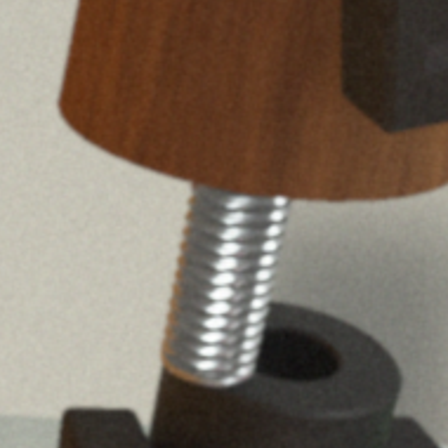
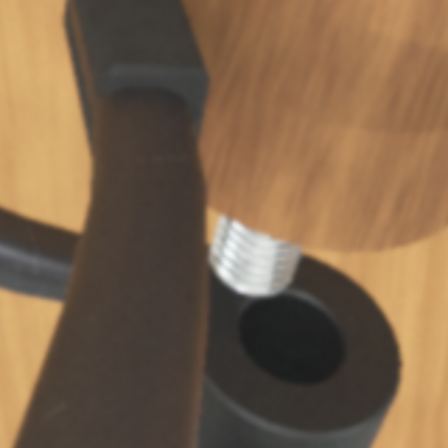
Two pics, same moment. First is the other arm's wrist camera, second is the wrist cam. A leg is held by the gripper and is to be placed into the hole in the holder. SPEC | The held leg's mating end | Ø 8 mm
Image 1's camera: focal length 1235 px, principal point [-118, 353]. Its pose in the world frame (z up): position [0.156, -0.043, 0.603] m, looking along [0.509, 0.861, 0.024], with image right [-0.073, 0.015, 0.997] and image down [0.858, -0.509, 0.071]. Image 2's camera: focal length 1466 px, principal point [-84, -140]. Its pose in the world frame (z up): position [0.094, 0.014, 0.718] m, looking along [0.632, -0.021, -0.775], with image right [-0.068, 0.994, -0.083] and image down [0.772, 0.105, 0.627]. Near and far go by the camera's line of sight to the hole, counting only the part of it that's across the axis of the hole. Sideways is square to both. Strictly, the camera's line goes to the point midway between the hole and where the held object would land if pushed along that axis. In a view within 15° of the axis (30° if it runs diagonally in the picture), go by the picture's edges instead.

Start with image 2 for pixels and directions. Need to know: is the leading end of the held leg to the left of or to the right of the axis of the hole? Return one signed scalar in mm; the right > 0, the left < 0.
-5.5
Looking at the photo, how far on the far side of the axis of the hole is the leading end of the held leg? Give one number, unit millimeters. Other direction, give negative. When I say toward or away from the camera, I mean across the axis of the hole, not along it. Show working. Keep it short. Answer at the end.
Image 2: tip at [250, 262], hole at [291, 335]
Image 1: tip at [205, 363], hole at [283, 351]
Let g be the gap along the axis, d the offset away from image 2's camera, and s the offset to the right in image 2
s ≈ -5.5 mm
In image 2 it looks 4.5 mm out along the axis: 0.62 g + 0.79 d + 0.02 s = 4.5
In image 1 it looks -2.4 mm out along the axis: 0.88 g + 0.47 s = -2.4
Solving: g = 0.2 mm, d = 5.7 mm
=> 5.7
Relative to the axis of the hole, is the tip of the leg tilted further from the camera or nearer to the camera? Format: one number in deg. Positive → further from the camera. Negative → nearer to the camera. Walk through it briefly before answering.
Tip at [250, 262]
30 mm back along its center line: [329, 31]
If it were straight, that would be at [329, 31]
The difference has a component of 0.0 px nearer to the camera
At about 8.14 px/mm, that's 0.0 / 8.14 = 0.0 mm
Its rear end leans asin(0.0 / 30) = 0° that way
=> 0
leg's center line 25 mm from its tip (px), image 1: [267, 71]
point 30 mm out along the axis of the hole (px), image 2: [380, 104]
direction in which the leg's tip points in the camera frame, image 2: [-0.07, 0.79, 0.61]
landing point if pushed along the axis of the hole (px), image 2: [250, 263]
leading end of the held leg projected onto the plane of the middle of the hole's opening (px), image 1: [205, 364]
